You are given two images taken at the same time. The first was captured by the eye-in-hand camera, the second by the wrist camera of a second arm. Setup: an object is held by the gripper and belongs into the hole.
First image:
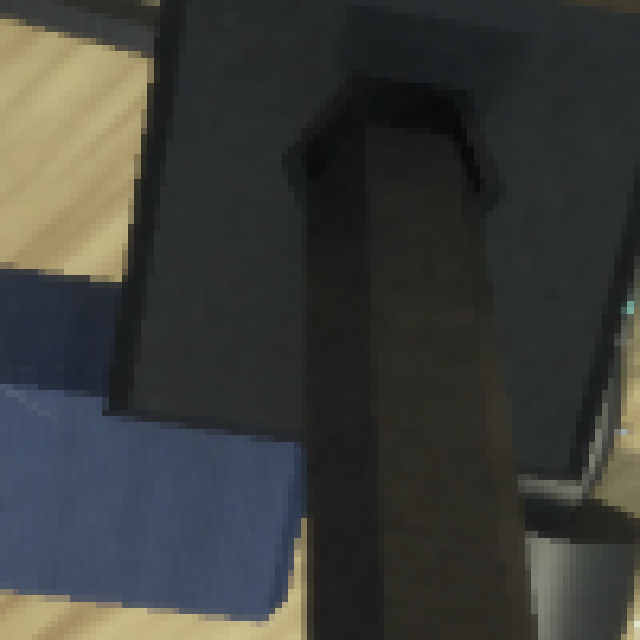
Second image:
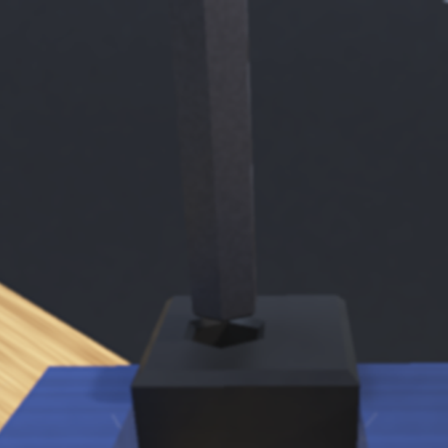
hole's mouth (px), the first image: (393, 176)
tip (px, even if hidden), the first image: (394, 199)
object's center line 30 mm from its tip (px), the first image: (414, 513)
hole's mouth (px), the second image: (225, 329)
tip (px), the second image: (225, 310)
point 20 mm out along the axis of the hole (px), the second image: (215, 149)
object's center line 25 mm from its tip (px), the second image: (212, 70)
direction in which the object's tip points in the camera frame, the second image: [0.00, 0.88, 0.47]
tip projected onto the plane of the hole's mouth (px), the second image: (226, 329)
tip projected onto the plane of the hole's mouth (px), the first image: (392, 179)
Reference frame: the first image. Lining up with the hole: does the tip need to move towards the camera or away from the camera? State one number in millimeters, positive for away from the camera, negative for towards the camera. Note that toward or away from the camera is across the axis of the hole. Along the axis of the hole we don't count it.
-0.1
